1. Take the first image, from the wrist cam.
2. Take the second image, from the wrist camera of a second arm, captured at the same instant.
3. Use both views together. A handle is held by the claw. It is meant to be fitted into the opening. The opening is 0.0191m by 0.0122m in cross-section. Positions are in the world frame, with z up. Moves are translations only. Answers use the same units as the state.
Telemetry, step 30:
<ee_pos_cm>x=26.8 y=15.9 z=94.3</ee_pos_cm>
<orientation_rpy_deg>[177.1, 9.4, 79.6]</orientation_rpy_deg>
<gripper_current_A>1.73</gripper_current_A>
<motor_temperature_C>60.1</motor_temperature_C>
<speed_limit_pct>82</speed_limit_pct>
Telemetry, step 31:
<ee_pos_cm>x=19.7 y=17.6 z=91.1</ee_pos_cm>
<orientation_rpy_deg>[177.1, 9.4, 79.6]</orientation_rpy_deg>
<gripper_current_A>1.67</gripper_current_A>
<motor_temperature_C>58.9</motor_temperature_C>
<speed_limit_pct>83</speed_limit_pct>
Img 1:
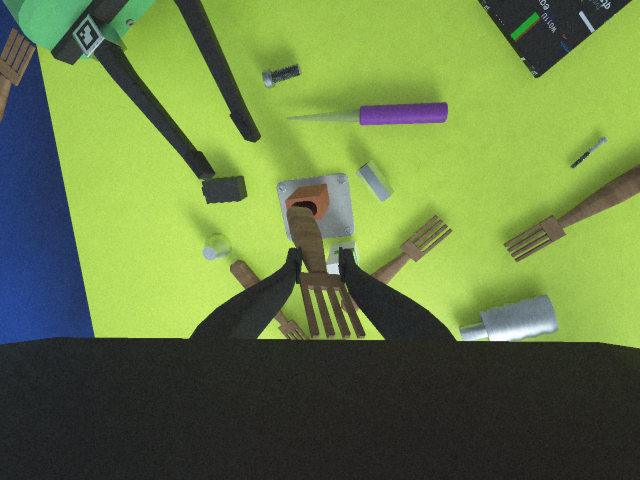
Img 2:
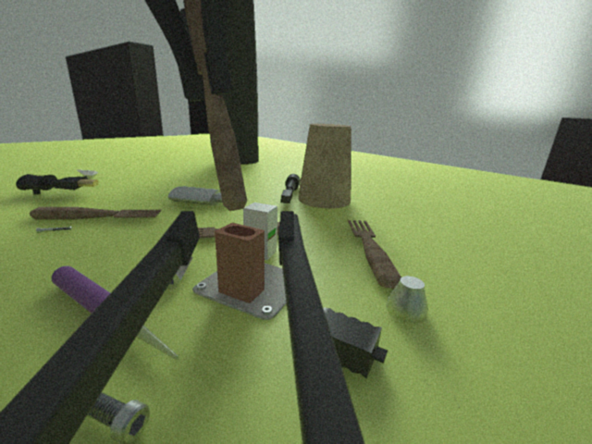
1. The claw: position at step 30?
x=26.8 y=15.9 z=94.3
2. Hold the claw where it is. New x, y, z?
x=19.7 y=17.6 z=91.1
